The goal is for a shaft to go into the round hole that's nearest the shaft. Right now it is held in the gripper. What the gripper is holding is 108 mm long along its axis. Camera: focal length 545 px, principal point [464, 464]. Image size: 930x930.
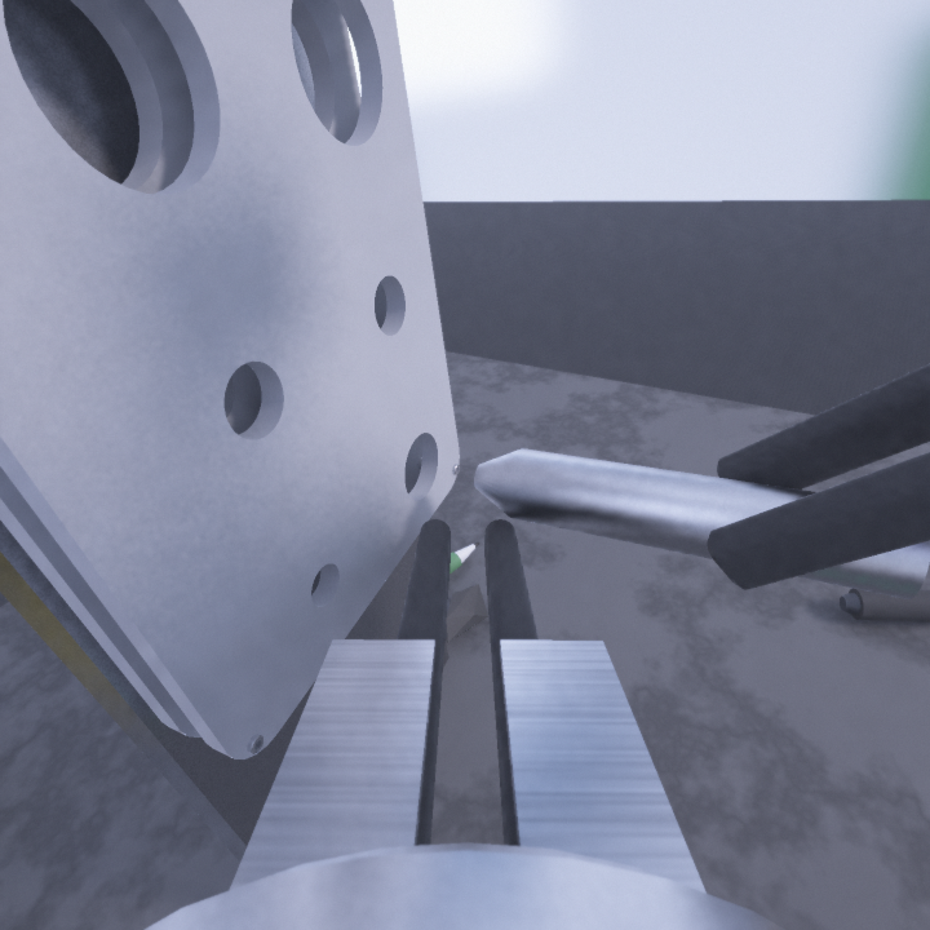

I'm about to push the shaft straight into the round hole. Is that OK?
Yes. It's lined up and straight, so guide it straight in.
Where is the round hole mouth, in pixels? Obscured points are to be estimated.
[422, 466]
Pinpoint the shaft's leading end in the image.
[479, 476]
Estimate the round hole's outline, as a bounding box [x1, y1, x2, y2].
[404, 432, 438, 500]
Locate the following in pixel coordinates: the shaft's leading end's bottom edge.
[477, 489]
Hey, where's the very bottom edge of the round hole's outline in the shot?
[416, 500]
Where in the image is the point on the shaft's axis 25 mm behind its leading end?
[558, 490]
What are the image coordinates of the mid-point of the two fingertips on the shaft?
[727, 520]
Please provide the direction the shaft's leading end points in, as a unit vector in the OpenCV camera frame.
[-0.90, -0.15, 0.41]
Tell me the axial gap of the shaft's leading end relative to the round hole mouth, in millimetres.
20.2
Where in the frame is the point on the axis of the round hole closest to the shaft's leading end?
[479, 476]
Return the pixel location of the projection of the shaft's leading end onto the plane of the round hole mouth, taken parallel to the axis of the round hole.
[422, 466]
